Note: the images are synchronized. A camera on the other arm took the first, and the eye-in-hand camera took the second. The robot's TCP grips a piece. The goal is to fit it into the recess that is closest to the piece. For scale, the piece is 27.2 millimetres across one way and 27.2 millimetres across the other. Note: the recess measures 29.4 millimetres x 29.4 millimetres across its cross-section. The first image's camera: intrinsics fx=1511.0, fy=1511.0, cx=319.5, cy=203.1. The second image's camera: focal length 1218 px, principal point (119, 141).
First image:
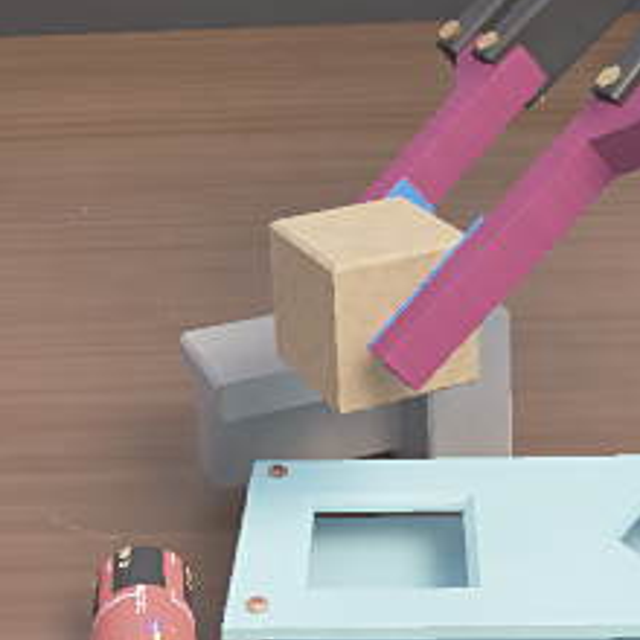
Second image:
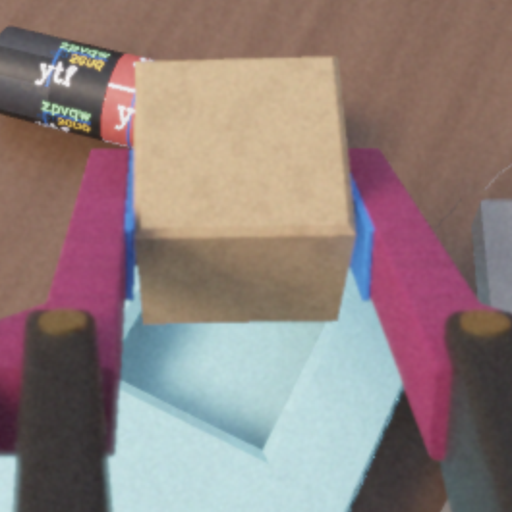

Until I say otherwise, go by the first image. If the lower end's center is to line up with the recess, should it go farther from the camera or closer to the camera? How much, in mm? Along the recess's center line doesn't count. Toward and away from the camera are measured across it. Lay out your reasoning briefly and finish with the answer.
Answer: The first image: lower end at (375, 371), recess at (387, 538)
The second image: lower end at (236, 240), recess at (221, 334)
Let g be the gap along the axis, d the offset away from the first image's camera, and s the offset to the right in the first image
s ≈ -1.0 mm
In the first image it looks 29.6 mm out along the axis: 0.85 g + 0.52 d = 29.6
In the second image it looks 2.0 mm across the axis (right is positive): 0.92 d - 0.4 s = 2.0
Solving: g = 33.8 mm, d = 1.7 mm
So: Closer, 1.7 mm
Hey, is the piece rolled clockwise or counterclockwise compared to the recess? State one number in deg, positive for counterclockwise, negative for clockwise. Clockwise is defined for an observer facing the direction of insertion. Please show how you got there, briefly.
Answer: Across its lower end, its midline runs from (312, 386) to (436, 356)
Matched to the recess, that would run from (305, 372) to (445, 369)
So it's rolled about 28° counterclockwise
So: +28
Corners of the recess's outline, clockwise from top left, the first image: (313, 499), (463, 496), (469, 581), (303, 583)
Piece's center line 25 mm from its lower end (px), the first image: (370, 242)
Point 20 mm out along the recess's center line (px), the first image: (383, 442)
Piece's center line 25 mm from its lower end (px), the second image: (239, 150)
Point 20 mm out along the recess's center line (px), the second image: (222, 282)
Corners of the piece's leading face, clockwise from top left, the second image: (150, 169), (317, 165), (329, 318), (150, 320)
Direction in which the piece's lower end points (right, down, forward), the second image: [0.06, 0.54, 0.84]
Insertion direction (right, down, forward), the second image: [0.06, 0.54, 0.84]
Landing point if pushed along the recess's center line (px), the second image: (233, 333)
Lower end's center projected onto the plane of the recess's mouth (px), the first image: (381, 533)
